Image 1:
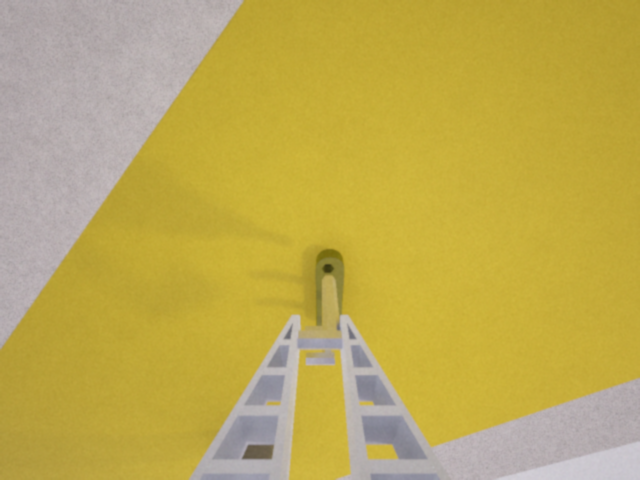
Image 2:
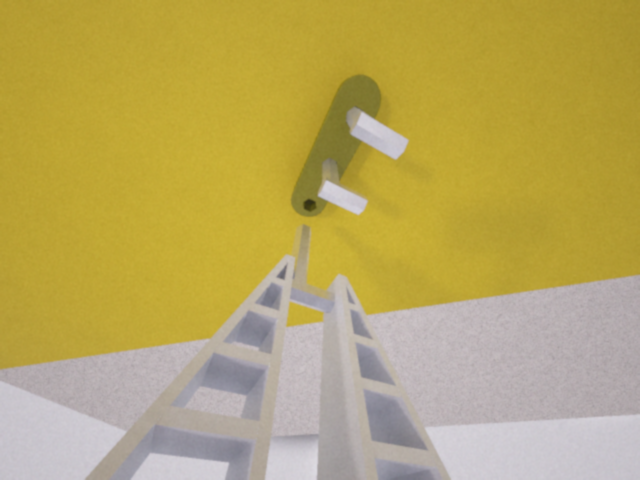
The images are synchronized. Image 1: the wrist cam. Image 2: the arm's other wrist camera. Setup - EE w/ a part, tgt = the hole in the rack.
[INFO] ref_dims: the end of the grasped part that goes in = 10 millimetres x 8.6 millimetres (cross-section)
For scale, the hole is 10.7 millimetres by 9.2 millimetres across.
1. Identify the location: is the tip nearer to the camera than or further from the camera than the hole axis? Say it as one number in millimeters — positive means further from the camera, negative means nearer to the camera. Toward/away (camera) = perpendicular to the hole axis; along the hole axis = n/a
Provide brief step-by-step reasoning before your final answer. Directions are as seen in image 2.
Image 2: tip at (304, 230), hole at (309, 205)
Image 1: tip at (328, 279), hole at (327, 268)
Let g be the gap along the axis, d the offset away from image 2's camera, and s the offset to the right in image 2
s ≈ -1.6 mm
In image 2 it looks 15.9 mm out along the axis: 0.45 g + 0.89 d + 0.01 s = 15.9
In image 1 it looks 8.0 mm out along the axis: 0.57 g - 0.8 d + 0.2 s = 8.0
Solving: g = 23.2 mm, d = 6.1 mm
So: 6.1
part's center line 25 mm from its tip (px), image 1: (330, 304)
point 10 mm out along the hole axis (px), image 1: (328, 275)
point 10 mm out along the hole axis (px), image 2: (308, 212)
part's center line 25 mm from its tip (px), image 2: (300, 254)
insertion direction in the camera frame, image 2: [0.02, -0.58, 0.82]
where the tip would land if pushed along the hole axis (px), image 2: (306, 212)
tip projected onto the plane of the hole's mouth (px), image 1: (327, 262)
